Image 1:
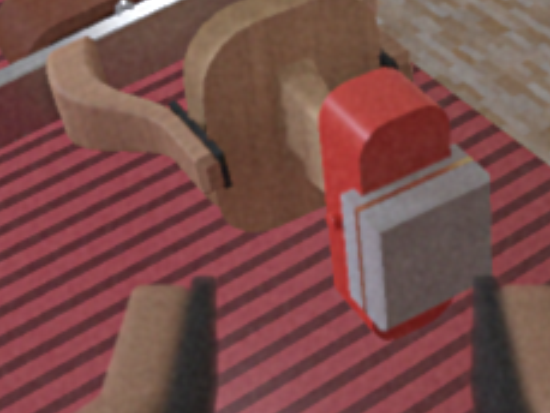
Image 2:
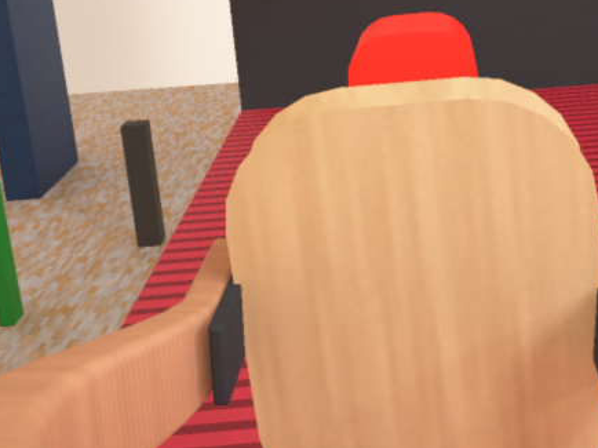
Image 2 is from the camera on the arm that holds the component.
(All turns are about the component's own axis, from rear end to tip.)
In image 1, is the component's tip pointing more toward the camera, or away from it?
toward
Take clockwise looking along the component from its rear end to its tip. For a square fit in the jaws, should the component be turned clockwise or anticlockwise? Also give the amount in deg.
5 degrees clockwise
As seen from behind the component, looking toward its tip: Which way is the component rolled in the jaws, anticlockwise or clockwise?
anticlockwise
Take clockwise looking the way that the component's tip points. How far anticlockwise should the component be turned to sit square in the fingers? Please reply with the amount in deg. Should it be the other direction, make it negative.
-5
